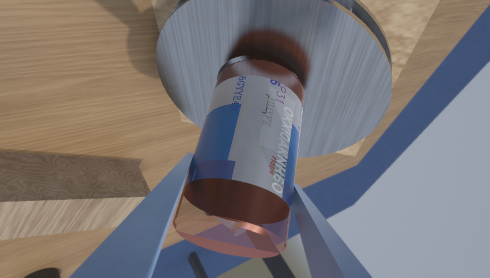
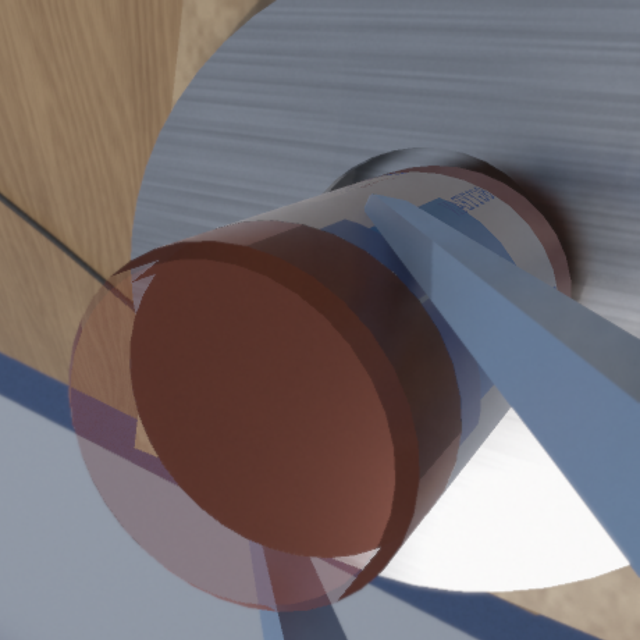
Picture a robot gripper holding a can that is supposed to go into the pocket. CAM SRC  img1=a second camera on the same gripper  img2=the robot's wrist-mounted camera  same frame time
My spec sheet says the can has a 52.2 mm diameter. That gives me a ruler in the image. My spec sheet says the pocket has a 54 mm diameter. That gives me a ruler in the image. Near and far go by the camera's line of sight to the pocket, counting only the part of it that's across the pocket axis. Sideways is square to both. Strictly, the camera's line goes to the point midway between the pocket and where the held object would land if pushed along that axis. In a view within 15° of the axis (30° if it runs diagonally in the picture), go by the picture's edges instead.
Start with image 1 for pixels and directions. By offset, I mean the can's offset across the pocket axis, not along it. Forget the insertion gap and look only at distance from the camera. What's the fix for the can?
Move it away from the camera.

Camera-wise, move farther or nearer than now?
Farther

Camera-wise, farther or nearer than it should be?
Nearer

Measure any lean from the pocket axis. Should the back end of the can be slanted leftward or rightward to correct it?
It should be slanted leftward.

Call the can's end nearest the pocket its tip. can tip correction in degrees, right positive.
3

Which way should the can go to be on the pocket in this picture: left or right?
left
